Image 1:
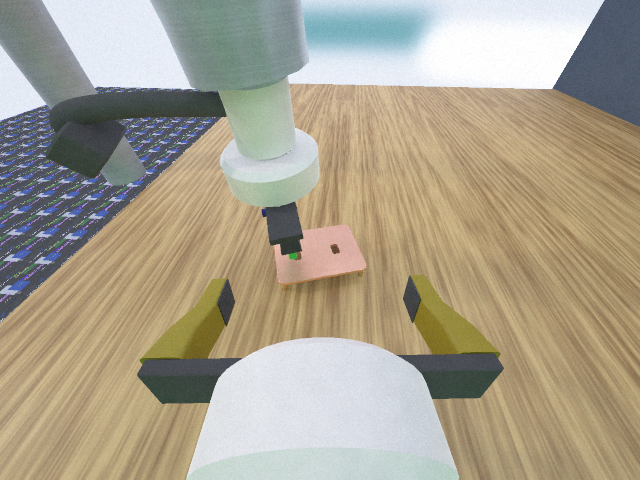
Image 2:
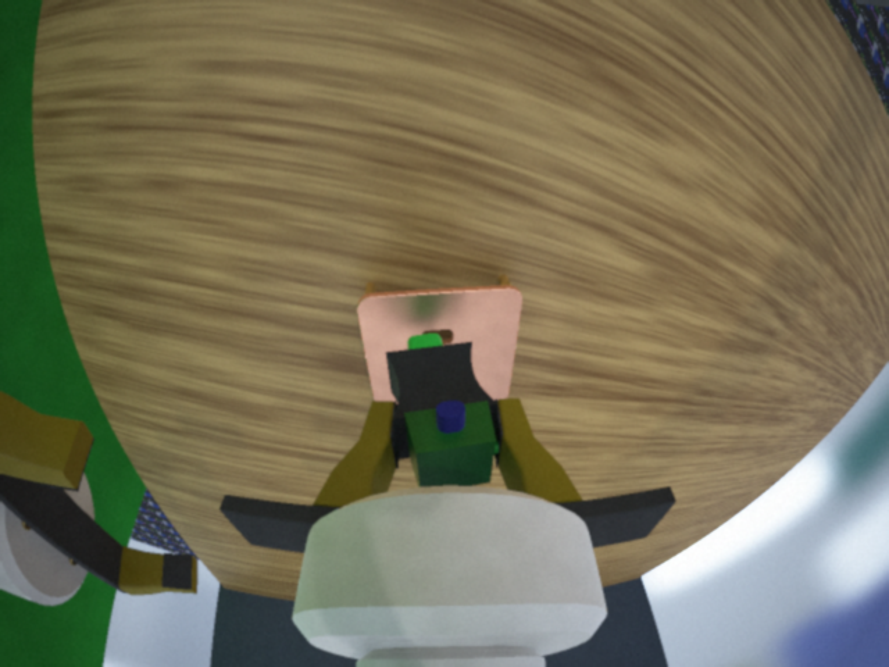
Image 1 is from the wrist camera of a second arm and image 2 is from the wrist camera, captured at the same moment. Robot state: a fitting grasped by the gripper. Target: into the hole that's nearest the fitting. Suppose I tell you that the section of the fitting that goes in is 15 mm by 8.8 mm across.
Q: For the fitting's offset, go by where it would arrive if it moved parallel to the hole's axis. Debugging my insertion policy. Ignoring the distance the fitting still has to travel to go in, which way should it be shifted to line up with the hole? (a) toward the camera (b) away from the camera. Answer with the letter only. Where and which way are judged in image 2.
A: b

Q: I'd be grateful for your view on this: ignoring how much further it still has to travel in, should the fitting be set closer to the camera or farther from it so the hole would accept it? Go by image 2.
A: farther

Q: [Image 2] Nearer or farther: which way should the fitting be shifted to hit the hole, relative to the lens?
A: Farther

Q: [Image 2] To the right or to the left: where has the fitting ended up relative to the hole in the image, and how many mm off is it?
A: To the left, 6.4 mm

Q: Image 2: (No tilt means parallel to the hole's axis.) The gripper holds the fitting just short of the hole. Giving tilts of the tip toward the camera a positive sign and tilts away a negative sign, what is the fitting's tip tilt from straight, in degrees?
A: -3.9°

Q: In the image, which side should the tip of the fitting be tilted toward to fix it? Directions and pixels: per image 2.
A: Right

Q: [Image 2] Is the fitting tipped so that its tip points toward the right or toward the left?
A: Its tip points toward the left.

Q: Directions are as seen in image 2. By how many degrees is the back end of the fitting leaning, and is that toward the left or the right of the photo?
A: 5.4°, toward the right.
